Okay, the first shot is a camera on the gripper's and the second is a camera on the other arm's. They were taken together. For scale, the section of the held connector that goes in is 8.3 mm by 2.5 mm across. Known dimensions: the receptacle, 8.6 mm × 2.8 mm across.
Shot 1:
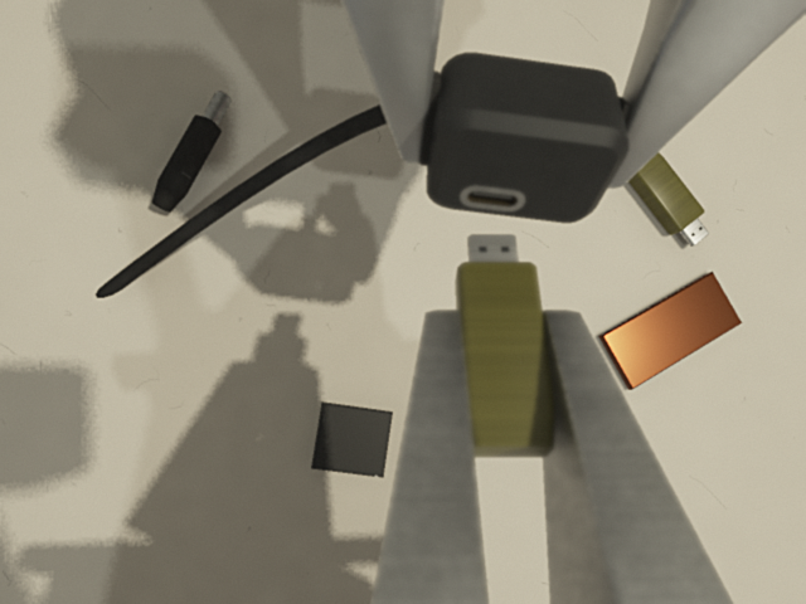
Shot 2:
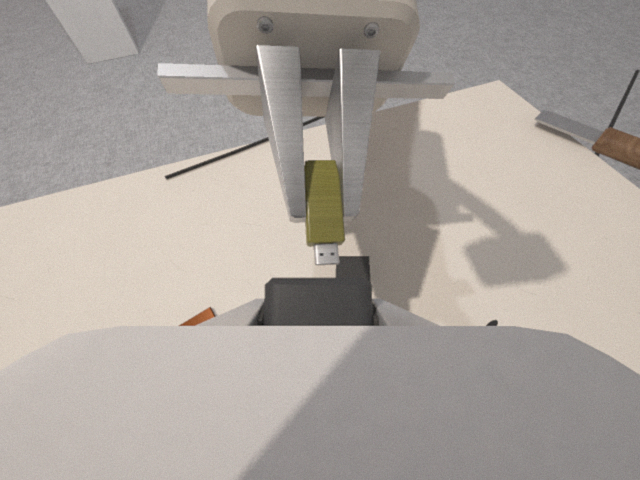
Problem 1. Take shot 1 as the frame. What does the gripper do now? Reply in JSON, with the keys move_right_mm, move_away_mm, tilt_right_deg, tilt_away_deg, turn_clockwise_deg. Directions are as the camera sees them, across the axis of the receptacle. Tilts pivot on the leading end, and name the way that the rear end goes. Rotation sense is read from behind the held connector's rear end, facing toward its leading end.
{"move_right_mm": 0.4, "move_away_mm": -4.4, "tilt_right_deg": -3, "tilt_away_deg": -5, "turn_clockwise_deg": 6}
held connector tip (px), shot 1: (491, 237)
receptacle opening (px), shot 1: (492, 198)
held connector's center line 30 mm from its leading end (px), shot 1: (506, 408)
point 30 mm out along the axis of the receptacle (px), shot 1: (498, 357)
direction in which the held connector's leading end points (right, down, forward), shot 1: [0.00, -0.88, 0.48]
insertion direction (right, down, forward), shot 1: [0.06, -0.83, 0.55]
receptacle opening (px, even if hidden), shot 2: (330, 278)
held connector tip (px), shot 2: (327, 264)
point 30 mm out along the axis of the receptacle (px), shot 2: (329, 186)
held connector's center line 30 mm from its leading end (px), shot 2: (321, 180)
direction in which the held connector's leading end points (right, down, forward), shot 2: [0.07, 0.97, -0.22]
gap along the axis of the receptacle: 4.7 mm
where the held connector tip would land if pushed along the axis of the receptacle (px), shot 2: (327, 278)
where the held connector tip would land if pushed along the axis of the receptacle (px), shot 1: (490, 216)
